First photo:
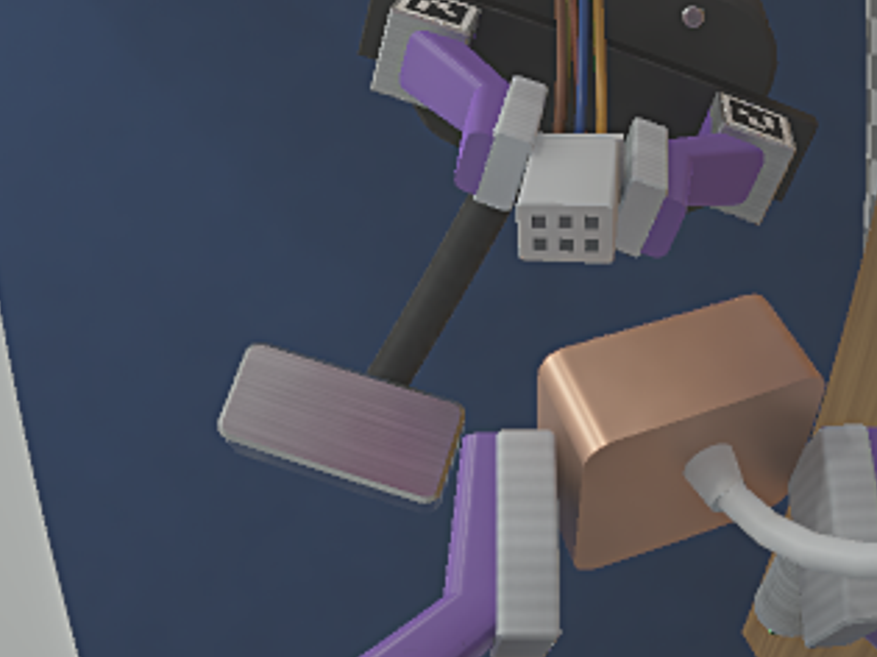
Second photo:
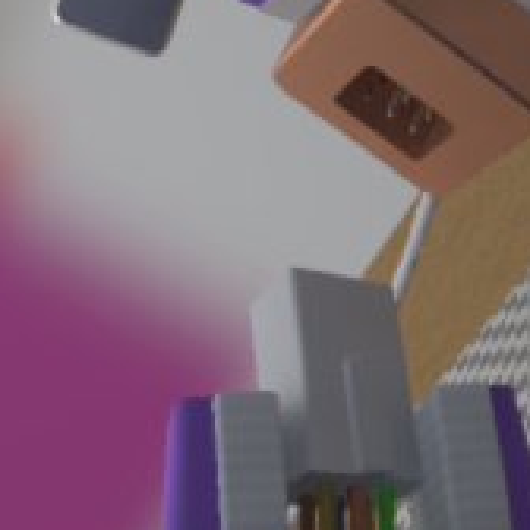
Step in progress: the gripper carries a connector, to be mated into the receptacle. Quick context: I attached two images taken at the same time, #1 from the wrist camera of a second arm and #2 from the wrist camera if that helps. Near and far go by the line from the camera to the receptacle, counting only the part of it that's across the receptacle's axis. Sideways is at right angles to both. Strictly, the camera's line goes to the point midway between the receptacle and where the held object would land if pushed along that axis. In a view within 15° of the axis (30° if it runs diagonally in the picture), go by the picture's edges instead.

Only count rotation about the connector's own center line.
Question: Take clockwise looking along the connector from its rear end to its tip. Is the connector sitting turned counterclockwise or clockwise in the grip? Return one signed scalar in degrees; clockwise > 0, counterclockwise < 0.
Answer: 20
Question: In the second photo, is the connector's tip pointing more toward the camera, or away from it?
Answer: Away
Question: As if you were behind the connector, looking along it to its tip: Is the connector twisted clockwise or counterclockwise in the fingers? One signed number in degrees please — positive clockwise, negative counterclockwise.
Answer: 20
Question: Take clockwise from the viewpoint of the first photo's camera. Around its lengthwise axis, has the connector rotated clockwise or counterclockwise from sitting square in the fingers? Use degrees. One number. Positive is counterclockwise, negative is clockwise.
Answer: 20
